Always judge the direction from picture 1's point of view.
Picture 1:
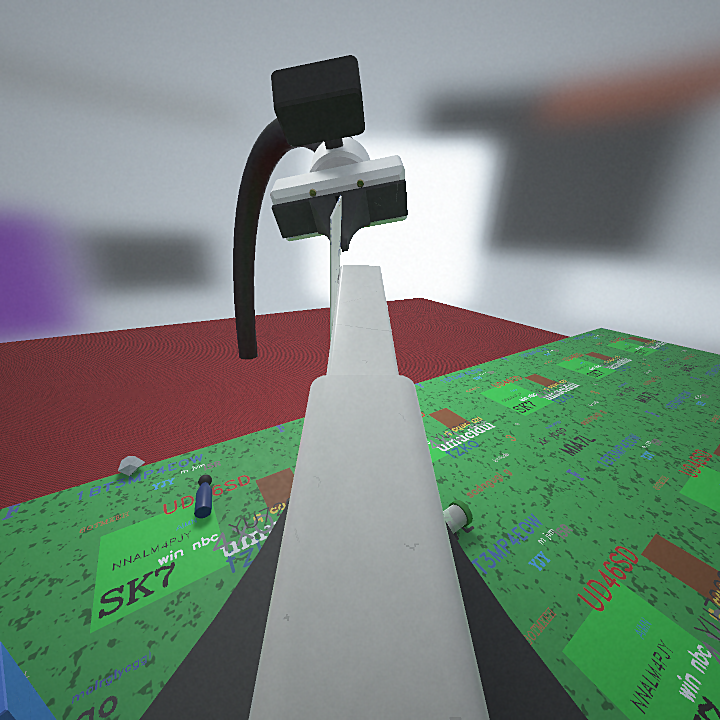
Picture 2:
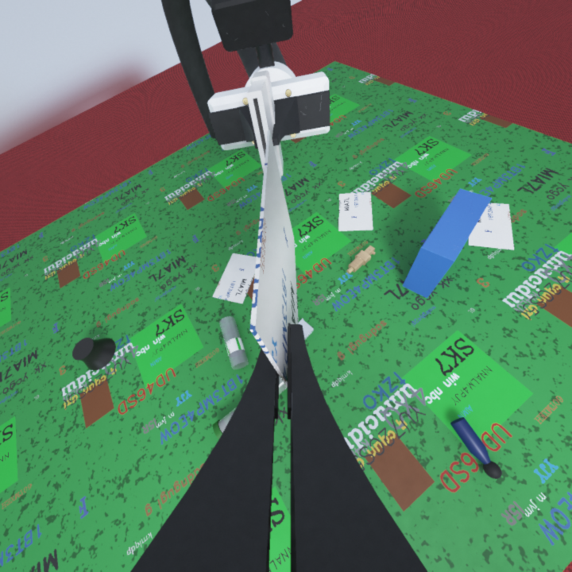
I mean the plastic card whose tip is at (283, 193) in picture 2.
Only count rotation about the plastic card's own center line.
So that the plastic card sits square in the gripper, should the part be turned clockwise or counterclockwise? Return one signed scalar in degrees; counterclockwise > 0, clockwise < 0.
13
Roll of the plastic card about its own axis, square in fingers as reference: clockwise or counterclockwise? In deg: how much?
clockwise, 13 degrees
